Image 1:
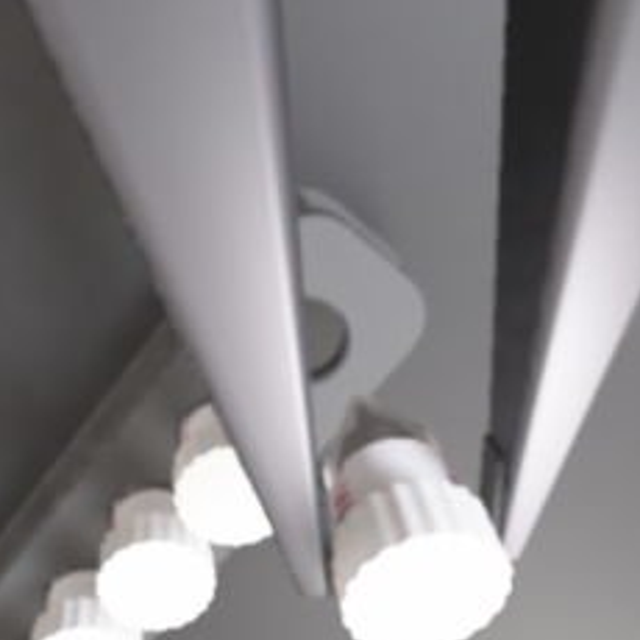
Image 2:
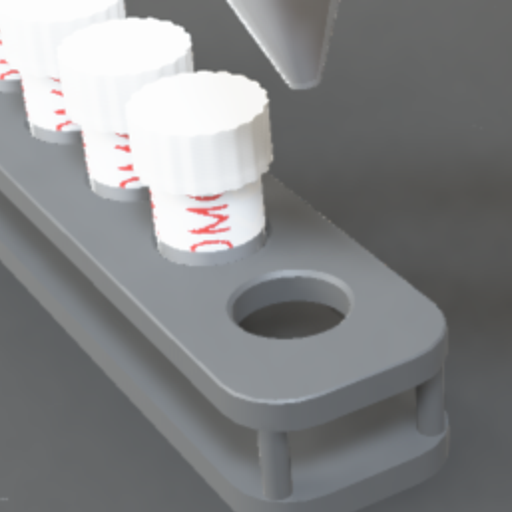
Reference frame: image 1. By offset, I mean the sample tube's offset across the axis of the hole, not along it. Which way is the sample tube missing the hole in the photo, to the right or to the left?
It's missing it to the right.
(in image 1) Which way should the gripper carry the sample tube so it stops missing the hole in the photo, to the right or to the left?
It should carry it to the left.
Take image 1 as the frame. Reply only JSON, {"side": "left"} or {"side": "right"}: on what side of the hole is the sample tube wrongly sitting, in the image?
{"side": "right"}
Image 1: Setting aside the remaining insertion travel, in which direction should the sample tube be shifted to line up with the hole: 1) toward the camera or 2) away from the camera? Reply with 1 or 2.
2
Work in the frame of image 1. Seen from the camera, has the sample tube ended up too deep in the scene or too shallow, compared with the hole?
Too shallow
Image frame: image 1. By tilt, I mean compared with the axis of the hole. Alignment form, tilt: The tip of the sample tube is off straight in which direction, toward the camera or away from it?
The tip is off straight by 7° toward the camera.
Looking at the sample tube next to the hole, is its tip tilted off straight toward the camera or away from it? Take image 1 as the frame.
Its tip is tilted off toward the camera.
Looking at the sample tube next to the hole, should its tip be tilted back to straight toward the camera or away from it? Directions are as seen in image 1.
Its tip should be tilted back away from the camera.
